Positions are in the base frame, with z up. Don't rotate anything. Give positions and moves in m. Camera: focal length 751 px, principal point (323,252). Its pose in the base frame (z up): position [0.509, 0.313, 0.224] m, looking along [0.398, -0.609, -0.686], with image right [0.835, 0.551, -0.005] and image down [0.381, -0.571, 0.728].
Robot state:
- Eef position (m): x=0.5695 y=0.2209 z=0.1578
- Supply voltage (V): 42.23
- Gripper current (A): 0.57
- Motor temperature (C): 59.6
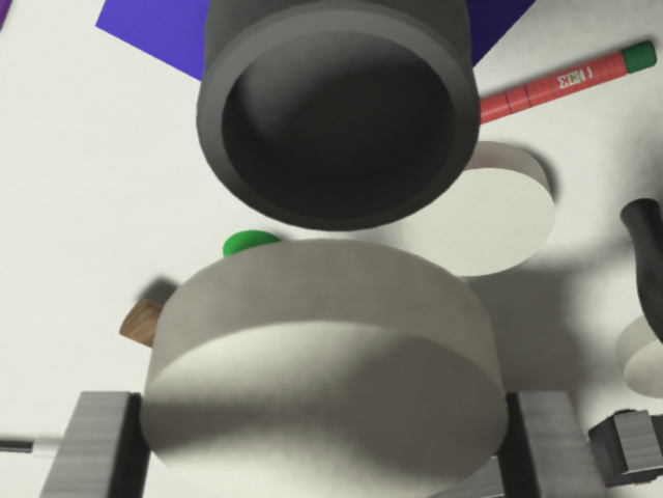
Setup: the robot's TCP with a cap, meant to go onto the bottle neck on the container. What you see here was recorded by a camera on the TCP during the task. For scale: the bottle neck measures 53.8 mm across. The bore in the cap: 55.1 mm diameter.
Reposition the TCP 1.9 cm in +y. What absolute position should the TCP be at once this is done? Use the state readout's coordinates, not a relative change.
x=0.5695 y=0.2399 z=0.1578
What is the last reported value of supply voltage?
42.23 V
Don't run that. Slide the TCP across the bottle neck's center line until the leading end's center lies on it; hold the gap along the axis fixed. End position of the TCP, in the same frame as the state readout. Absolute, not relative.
x=0.5604 y=0.2392 z=0.1578
